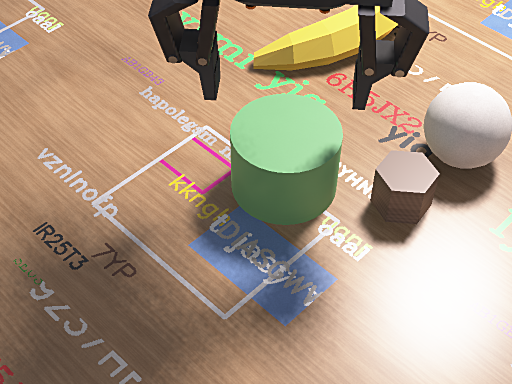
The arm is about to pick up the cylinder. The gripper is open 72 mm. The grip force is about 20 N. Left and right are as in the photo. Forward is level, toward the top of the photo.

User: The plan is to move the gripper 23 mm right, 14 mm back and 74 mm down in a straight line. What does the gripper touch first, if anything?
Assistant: The cylinder
